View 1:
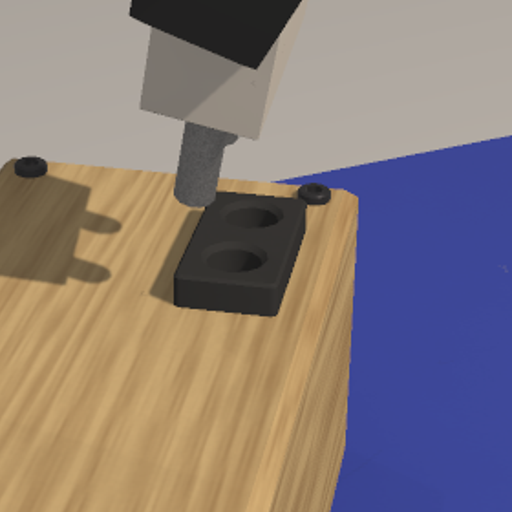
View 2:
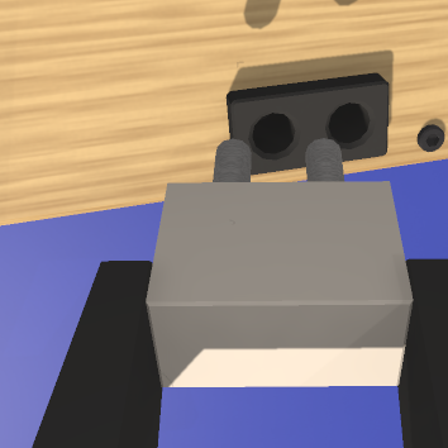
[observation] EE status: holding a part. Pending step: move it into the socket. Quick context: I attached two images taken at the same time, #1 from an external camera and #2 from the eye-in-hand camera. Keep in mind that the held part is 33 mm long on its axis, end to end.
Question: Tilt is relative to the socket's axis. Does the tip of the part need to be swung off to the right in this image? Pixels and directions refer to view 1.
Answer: Yes.

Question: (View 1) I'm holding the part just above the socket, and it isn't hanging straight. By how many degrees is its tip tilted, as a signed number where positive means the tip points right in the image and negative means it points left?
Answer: -8°

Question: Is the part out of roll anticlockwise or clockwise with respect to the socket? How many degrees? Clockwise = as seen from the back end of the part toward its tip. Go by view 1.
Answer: 1 deg clockwise

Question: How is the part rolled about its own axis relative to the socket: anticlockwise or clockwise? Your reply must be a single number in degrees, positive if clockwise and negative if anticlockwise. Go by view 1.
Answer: 1

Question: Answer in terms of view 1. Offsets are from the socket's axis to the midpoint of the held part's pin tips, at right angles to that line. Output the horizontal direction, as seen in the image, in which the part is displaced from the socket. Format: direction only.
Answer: left

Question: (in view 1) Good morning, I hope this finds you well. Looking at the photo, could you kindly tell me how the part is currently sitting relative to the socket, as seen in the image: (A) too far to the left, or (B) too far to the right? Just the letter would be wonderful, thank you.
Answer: A

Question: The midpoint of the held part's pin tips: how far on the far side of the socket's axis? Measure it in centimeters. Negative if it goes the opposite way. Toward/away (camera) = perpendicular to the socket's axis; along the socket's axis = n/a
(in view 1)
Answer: -0.76

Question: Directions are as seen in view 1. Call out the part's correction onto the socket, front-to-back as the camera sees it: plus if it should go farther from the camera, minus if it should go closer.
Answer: +7.6 mm

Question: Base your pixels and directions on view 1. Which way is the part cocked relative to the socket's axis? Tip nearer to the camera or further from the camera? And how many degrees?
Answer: 15 deg further

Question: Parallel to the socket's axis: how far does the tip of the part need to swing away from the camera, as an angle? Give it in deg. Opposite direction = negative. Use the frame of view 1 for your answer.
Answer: -15
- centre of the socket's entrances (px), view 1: (243, 234)
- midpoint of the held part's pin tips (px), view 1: (206, 163)
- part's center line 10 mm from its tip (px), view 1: (219, 94)
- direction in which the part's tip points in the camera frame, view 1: [-0.17, 0.75, 0.64]
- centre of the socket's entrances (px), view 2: (313, 130)
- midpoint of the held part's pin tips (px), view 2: (278, 153)
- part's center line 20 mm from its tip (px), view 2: (279, 255)
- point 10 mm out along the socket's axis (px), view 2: (331, 156)
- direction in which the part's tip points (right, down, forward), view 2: [-0.01, -0.66, 0.75]
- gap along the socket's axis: 1.30 cm
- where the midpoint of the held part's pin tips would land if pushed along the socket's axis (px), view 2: (259, 118)
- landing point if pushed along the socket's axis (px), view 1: (205, 262)

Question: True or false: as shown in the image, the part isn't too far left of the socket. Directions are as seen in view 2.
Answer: False

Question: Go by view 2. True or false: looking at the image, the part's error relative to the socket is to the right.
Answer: False
